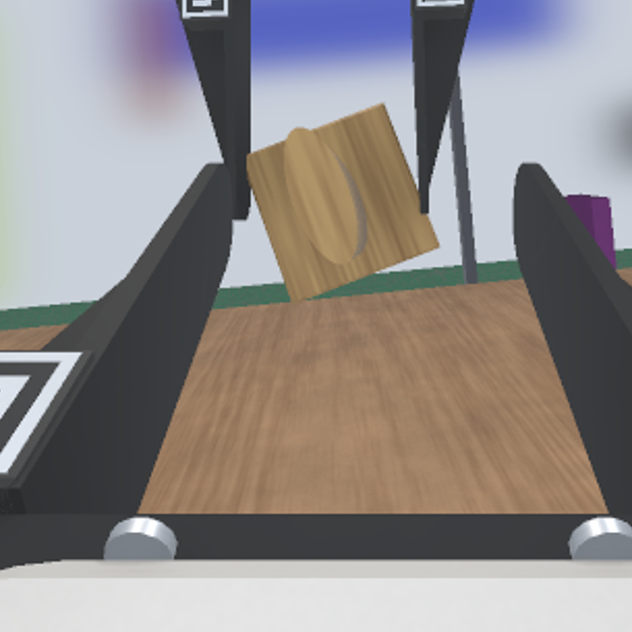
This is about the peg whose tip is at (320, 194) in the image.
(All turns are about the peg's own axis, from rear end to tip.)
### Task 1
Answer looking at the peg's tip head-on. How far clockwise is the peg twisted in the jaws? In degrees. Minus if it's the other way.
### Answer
-19
